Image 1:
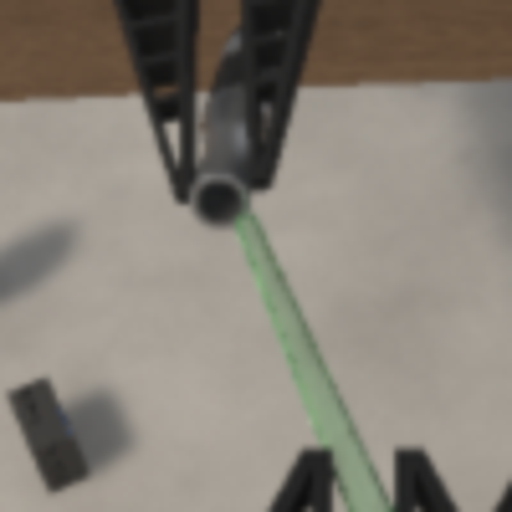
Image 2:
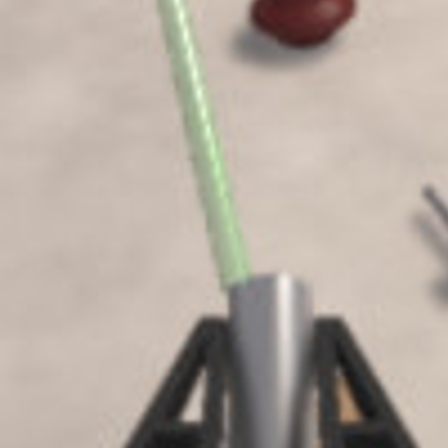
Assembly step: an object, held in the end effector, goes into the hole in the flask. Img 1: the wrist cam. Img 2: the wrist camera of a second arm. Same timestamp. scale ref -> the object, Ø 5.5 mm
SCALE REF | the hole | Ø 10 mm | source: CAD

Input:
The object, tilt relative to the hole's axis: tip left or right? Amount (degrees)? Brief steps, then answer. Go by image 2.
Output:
Tip at x=238, y=290
50 mm back along its center line: x=180, y=39
If it were straight, that would be at x=242, y=50
The difference has a component of 61.8 px left
At about 5.41 px/mm, that's 61.8 / 5.41 = 11.4 mm
Its tail end leans asin(11.4 / 50) = 13° that way, so its tip points right
Answer: 13° right

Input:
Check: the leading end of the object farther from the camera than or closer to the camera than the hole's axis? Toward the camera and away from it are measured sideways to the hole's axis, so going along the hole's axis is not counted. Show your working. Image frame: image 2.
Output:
Image 2: tip at x=238, y=290, hole at x=271, y=292
Image 1: tip at x=246, y=223, hole at x=219, y=202
Let g be the gap along the axis, d the offset away from image 2's camera, and s the offset to the right in image 2
s ≈ -5.2 mm
In image 2 it looks 0.4 mm out along the axis: 0.89 g - 0.46 d - 0.01 s = 0.4
In image 1 it looks 3.0 mm out along the axis: 0.42 g + 0.81 d + 0.41 s = 3.0
Solving: g = 2.9 mm, d = 4.8 mm
Answer: farther

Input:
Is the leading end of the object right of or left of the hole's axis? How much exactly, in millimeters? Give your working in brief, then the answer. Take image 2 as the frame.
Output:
Tip at x=238, y=290, hole at x=271, y=292
Gap along the axis ≈ 3.0 mm
Pushed straight in, it lands at x=238, y=306
Its miss has a component of 32.7 px left
Scale that way ≈ 6.31 px/mm
Offset = 32.7 / 6.31 = 5.2 mm
Answer: 5.2 mm left

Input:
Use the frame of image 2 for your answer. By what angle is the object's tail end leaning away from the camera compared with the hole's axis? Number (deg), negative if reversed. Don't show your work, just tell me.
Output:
-6

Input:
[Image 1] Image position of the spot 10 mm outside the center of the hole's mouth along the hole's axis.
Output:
x=215, y=222

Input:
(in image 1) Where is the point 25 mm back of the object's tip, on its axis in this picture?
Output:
x=261, y=259

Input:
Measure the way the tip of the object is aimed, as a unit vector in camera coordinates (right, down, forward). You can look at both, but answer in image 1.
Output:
[-0.20, -0.24, 0.95]

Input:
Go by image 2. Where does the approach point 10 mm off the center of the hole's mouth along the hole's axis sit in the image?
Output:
x=271, y=237

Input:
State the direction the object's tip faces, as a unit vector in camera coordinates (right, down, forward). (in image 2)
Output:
[0.23, 0.84, -0.50]

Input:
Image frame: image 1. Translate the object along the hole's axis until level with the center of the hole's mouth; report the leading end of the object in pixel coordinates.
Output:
x=247, y=218
